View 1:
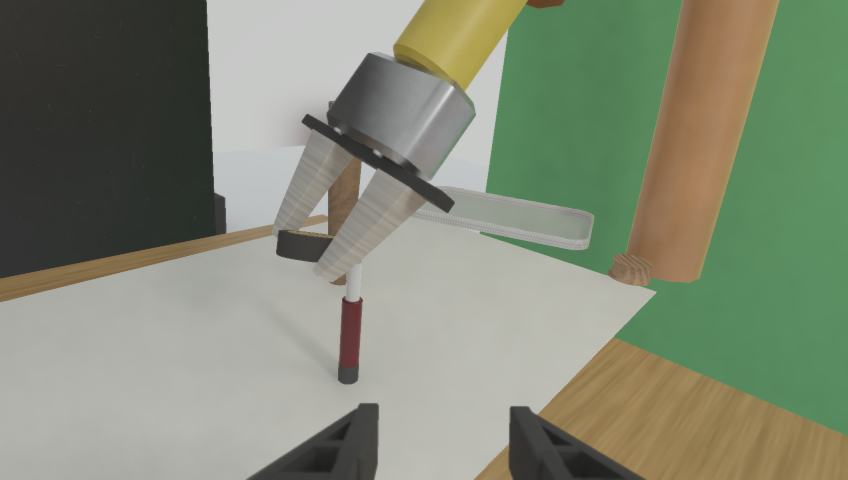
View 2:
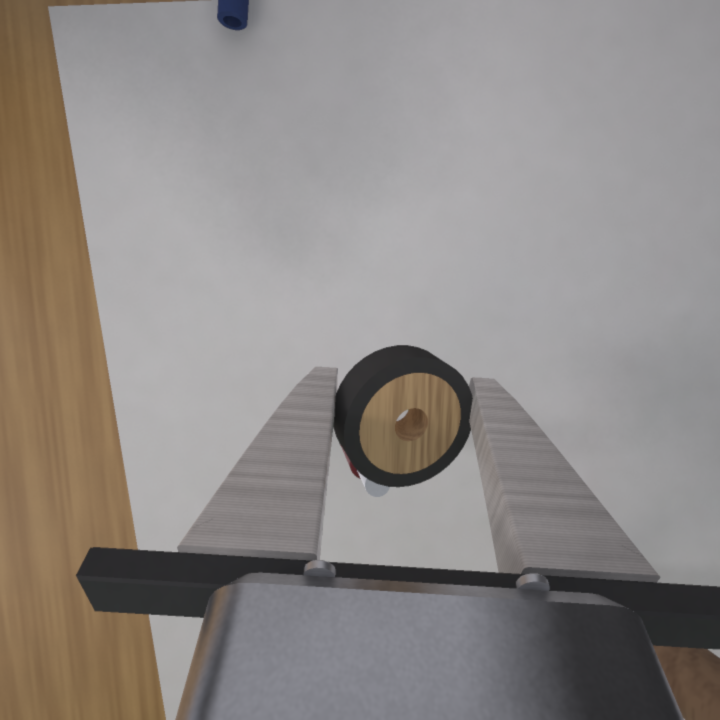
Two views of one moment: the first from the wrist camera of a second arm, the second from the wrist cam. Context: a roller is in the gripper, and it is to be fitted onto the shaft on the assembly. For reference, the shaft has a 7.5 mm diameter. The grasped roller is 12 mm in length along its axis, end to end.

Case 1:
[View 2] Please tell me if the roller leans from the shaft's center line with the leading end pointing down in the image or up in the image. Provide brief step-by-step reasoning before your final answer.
Leading end at (394, 406)
10 mm back along its center line: (408, 421)
If it were straight, that would be at (402, 412)
The difference has a component of 9.4 px down in the image
At about 3.85 px/mm, that's 9.4 / 3.85 = 2.4 mm
Its back end leans asin(2.4 / 10) = 14° that way, so its leading end points up in the image
Final answer: up

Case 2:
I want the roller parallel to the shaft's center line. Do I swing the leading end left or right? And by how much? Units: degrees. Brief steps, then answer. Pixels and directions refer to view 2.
Leading end at (394, 406)
10 mm back along its center line: (408, 421)
If it were straight, that would be at (402, 412)
The difference has a component of 7.0 px right
At about 3.81 px/mm, that's 7.0 / 3.81 = 1.8 mm
Its back end leans asin(1.8 / 10) = 10° that way, so its leading end points left
Final answer: right, 10°

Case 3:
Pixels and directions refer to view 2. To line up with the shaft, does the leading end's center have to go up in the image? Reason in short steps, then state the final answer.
Leading end at (394, 406), shaft at (377, 484)
Gap along the axis ≈ 5.4 mm
Pushed straight on, it lands at (390, 403)
Its miss has a component of 80.1 px up in the image
Scale that way ≈ 3.42 px/mm
Offset = 80.1 / 3.42 = 23.4 mm
Final answer: no

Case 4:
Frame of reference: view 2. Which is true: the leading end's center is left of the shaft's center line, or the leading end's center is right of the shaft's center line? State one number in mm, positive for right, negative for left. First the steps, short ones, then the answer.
Leading end at (394, 406), shaft at (377, 484)
Gap along the axis ≈ 5.4 mm
Pushed straight on, it lands at (390, 403)
Its miss has a component of 12.3 px right
Scale that way ≈ 3.41 px/mm
Offset = 12.3 / 3.41 = 3.6 mm
Final answer: 3.6
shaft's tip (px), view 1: (354, 261)
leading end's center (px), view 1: (312, 258)
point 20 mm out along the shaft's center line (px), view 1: (356, 225)
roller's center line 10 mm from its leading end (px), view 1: (315, 238)
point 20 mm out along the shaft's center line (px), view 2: (391, 509)
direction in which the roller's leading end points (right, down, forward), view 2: [-0.31, -0.30, 0.90]
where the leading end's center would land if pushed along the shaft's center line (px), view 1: (312, 268)
